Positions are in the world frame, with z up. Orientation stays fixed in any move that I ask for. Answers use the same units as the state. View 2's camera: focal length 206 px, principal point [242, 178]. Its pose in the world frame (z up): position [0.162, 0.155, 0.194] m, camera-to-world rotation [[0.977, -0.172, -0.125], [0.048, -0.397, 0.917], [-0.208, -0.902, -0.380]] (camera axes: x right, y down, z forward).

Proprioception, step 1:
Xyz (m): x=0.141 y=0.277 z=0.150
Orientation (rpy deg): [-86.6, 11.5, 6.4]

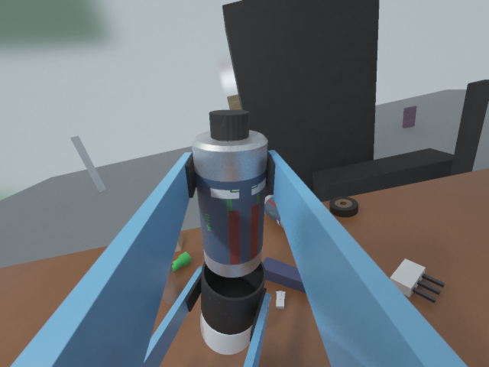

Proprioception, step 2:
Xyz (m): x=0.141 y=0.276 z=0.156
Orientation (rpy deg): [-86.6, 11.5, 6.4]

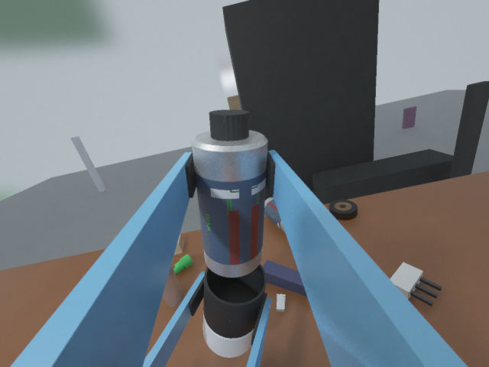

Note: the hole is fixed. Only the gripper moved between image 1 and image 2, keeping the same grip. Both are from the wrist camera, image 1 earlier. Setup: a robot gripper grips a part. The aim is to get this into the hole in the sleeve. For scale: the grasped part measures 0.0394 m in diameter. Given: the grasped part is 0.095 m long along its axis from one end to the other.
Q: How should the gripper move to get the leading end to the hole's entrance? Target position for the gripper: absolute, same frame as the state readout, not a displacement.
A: x=0.139 y=0.274 z=0.139

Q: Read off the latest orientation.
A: [-86.6, 11.5, 6.4]

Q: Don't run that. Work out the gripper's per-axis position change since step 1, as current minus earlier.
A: x=0.000 y=-0.001 z=0.006
